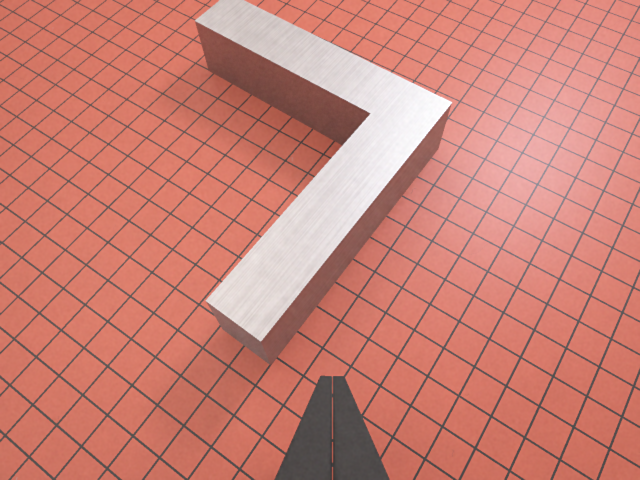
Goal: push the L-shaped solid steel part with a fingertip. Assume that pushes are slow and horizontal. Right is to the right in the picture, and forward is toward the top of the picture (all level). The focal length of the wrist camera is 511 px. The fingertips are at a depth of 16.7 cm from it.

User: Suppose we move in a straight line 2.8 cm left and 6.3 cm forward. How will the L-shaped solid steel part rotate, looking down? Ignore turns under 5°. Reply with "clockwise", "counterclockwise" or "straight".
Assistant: clockwise

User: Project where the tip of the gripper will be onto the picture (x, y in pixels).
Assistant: (257, 227)

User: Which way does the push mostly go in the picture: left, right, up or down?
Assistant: up

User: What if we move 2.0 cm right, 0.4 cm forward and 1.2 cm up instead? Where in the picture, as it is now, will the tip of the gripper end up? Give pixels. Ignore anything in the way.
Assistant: (395, 371)

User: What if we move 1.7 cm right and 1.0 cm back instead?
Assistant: (387, 427)

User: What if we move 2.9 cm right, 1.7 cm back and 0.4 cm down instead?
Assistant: (425, 451)
